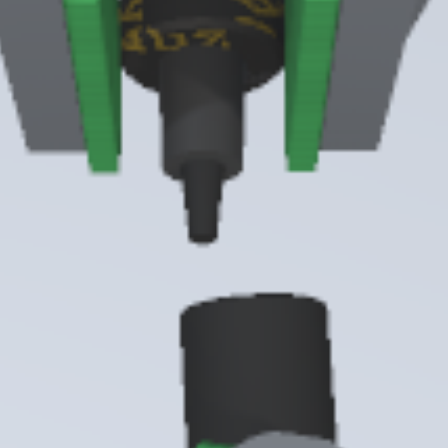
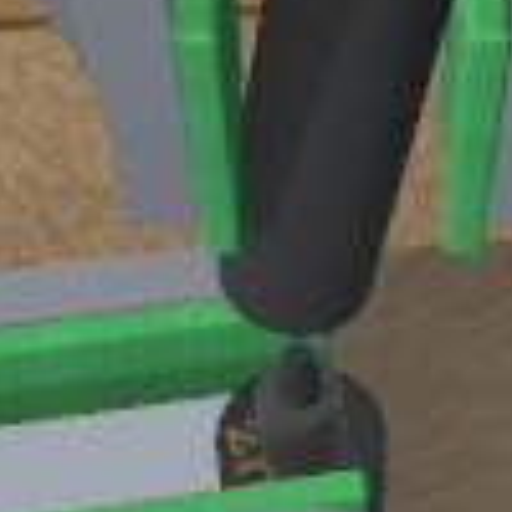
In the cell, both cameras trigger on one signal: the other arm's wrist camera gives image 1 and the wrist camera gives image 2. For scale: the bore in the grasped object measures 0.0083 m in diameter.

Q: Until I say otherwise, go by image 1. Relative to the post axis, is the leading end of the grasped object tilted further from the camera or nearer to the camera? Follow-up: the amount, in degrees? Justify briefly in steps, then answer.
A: Leading end at (253,308)
10 mm back along its center line: (261,437)
If it were straight, that would be at (254,433)
The difference has a component of 5.7 px further from the camera
At about 3.77 px/mm, that's 5.7 / 3.77 = 1.5 mm
Its back end leans asin(1.5 / 10) = 9° that way, so its leading end points nearer to the camera
So: nearer, 9°
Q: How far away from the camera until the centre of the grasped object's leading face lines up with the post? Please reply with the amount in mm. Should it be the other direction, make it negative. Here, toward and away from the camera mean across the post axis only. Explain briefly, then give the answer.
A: Image 1: leading end at (253,308), post at (202,239)
Image 2: leading end at (294,271), post at (297,353)
Let g be the gap along the axis, d the offset away from image 1's camera, and s the offset to the right in image 1
s ≈ 3.9 mm
In image 1 it looks 5.4 mm out along the axis: 0.92 g + 0.38 d - 0.01 s = 5.4
In image 2 it looks 0.0 mm across the axis (right is positive): 0.99 d - 0.14 s = 0.0
Solving: g = 5.7 mm, d = 0.6 mm
So: -0.6
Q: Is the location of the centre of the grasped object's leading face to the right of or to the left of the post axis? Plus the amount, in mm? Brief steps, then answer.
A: Leading end at (253,308), post at (202,239)
Gap along the axis ≈ 5.6 mm
Pushed straight on, it lands at (252,241)
Its miss has a component of 49.2 px to the right
Scale that way ≈ 12.75 px/mm
Offset = 49.2 / 12.75 = 3.9 mm
So: right, 3.9 mm
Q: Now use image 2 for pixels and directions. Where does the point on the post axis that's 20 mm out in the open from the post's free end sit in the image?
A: (292,221)
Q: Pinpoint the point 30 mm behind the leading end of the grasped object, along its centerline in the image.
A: (353,14)
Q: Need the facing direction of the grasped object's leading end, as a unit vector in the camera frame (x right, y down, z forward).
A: [-0.13, 0.56, 0.82]
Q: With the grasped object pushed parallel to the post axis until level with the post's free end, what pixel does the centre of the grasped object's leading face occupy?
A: (295,306)
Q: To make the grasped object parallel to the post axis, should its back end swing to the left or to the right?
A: left
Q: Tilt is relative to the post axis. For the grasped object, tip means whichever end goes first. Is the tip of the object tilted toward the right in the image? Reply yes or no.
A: no
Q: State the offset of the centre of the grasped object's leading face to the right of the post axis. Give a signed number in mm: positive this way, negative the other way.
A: 0.0
